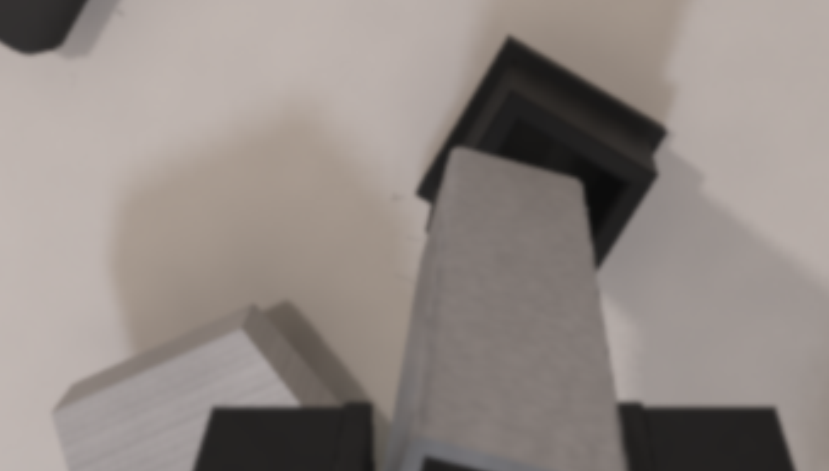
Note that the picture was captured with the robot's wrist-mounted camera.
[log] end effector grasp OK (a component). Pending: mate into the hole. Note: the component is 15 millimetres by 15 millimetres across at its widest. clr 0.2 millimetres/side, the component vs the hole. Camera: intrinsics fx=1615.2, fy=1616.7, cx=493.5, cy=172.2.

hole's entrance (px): (541, 204)
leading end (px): (500, 226)
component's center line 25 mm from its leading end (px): (498, 301)
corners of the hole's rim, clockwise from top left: (519, 122), (625, 184), (562, 284), (457, 225)
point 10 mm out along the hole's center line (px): (541, 226)
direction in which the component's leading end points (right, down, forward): [0.01, -0.25, 0.97]
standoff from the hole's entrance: 24.5 mm
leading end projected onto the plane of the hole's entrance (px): (504, 172)
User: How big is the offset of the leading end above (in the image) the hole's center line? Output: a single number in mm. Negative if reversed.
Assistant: 4.1
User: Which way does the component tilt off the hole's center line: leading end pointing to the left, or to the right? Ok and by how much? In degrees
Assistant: left, 1 degree
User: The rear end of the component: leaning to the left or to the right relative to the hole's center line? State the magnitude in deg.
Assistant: right, 1 degree
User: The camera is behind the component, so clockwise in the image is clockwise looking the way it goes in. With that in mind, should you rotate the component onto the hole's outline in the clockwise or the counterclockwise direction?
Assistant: Rotate it in the clockwise direction.
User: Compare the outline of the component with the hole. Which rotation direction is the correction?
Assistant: Clockwise
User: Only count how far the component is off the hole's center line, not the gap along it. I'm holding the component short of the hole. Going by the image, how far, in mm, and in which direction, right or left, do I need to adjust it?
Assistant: 4.6 mm, right
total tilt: 1 degree
